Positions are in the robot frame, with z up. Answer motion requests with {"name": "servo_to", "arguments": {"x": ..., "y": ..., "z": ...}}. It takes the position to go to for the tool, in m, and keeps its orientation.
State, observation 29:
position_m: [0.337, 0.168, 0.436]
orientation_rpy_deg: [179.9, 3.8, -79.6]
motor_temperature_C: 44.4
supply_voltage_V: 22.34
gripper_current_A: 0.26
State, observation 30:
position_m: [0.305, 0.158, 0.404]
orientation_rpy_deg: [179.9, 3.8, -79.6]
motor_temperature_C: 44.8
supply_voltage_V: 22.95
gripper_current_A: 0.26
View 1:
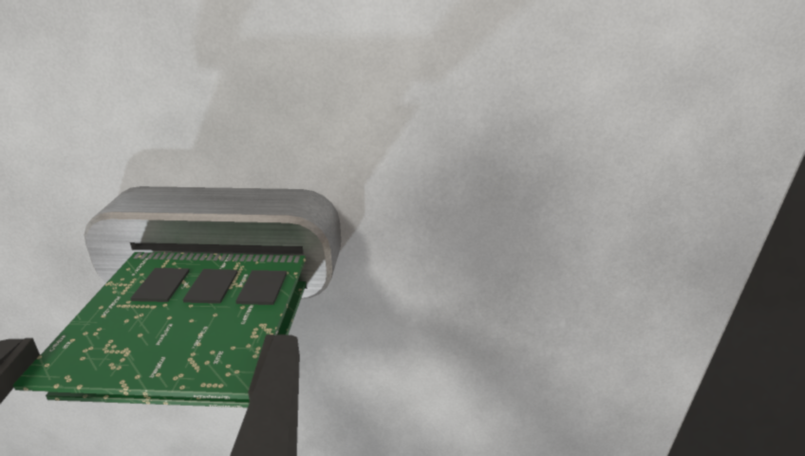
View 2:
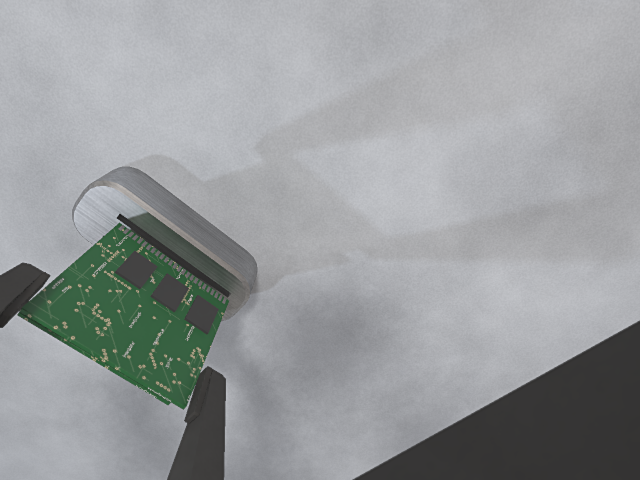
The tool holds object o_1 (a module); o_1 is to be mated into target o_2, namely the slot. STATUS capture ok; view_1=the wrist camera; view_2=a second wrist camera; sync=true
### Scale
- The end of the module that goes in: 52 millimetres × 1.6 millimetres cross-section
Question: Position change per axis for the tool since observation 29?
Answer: [-0.032, -0.010, -0.032]
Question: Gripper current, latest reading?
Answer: 0.26 A
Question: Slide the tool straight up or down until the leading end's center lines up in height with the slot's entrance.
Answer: {"name": "servo_to", "arguments": {"x": 0.305, "y": 0.158, "z": 0.402}}
